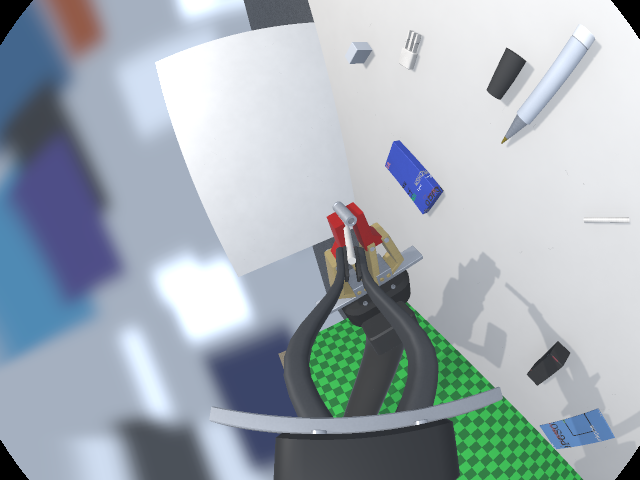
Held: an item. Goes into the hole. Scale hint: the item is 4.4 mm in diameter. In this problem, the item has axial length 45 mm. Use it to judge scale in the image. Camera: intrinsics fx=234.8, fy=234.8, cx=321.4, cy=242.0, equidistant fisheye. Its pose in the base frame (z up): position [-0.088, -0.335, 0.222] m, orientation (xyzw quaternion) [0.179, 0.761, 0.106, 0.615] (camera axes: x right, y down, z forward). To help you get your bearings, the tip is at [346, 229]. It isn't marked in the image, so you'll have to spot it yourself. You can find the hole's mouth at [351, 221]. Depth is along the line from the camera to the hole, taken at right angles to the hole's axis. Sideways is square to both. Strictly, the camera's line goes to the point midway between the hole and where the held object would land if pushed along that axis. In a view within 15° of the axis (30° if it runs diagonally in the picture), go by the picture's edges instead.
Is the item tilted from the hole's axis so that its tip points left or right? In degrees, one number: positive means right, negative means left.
10

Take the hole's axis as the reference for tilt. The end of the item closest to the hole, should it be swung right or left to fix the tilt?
It should be swung left.

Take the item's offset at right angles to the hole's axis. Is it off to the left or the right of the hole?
left

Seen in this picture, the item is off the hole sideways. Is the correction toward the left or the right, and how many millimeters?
Toward the right, 6 mm

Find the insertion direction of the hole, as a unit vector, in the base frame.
[0.73, -0.68, -0.07]

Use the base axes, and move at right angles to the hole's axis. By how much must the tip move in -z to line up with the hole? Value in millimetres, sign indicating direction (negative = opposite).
7

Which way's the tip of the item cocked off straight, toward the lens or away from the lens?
Away

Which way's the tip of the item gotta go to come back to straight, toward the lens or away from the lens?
Toward

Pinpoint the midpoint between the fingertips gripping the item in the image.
[349, 249]

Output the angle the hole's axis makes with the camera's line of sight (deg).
40°

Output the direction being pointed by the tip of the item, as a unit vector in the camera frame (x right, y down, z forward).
[0.03, -0.42, 0.91]

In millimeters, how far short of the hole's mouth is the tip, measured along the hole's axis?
8 mm

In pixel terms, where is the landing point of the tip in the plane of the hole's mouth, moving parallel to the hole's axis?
[342, 223]
